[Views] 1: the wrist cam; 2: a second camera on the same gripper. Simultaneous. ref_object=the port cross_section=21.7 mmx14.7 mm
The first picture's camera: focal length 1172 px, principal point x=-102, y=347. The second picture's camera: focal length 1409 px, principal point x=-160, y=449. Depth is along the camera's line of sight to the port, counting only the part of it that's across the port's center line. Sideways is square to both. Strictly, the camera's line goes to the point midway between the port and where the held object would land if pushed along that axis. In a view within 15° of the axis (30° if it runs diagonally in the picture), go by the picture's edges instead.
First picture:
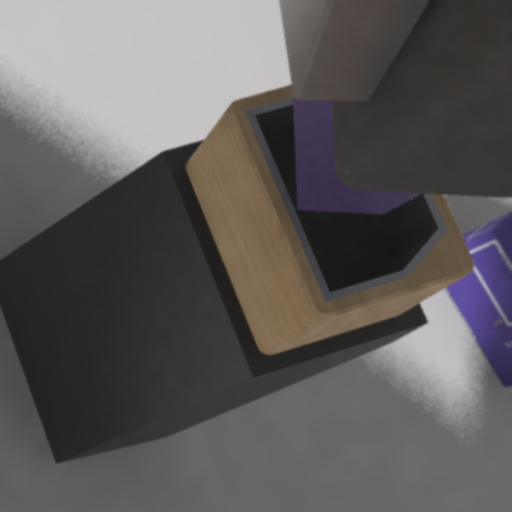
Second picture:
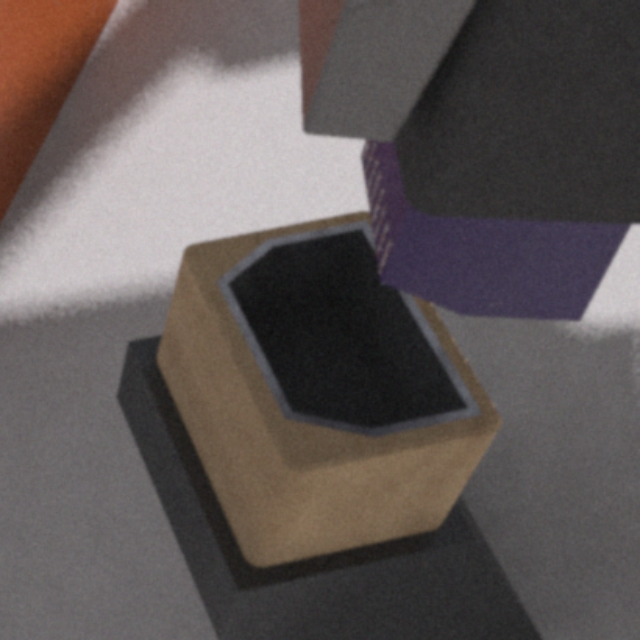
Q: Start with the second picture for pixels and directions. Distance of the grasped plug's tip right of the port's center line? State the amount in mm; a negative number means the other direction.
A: 5.7
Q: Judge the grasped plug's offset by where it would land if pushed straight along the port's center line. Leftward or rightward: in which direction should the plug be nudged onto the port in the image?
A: Leftward
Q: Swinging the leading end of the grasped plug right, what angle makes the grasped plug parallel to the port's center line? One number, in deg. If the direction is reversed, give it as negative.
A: -2
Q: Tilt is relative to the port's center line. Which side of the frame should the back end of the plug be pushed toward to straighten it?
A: Right
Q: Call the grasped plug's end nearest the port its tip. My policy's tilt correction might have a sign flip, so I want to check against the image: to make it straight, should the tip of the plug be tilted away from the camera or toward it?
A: The tip should be tilted away from the camera.
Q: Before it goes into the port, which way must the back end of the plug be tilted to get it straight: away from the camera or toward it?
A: The back end must be tilted 3° toward the camera.
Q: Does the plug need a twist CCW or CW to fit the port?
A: It needs a 19° twist CCW.
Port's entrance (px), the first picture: x=351, y=184
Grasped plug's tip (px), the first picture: x=361, y=111
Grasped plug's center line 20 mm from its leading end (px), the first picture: x=476, y=16
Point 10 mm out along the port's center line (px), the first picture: x=394, y=147
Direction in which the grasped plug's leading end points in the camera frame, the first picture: [-0.08, 0.19, 0.98]
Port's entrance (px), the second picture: x=335, y=330
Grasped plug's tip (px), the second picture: x=460, y=223
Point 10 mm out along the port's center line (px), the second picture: x=366, y=254
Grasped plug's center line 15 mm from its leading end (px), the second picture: x=522, y=68
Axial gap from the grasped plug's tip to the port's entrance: 15.5 mm
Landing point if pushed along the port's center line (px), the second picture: x=403, y=343
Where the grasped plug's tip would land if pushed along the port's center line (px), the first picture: x=300, y=173
